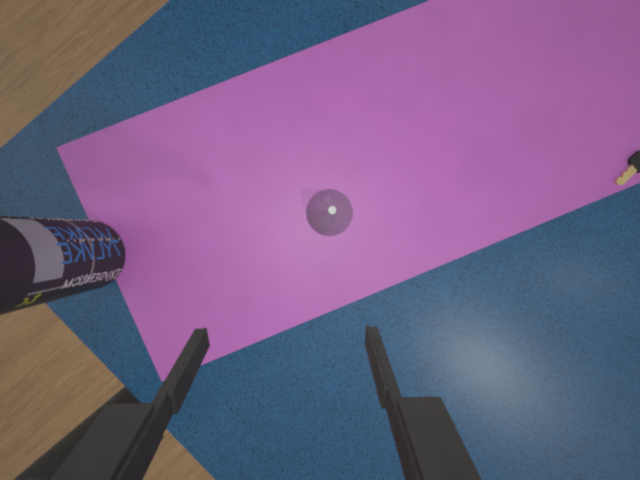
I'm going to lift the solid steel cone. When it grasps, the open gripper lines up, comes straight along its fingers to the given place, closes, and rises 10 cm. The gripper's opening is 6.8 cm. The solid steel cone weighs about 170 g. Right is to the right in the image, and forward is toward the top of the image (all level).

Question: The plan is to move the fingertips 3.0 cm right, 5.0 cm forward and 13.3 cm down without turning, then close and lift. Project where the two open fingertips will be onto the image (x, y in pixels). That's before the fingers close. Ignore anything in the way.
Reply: [294, 225] and [367, 225]

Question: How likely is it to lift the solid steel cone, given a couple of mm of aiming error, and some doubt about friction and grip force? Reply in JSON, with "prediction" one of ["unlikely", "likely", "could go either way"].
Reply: {"prediction": "unlikely"}

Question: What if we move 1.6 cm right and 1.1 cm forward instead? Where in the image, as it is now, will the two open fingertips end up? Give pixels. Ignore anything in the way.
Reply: [244, 310] and [400, 309]

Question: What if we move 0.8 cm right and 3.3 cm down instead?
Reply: [245, 312] and [366, 311]
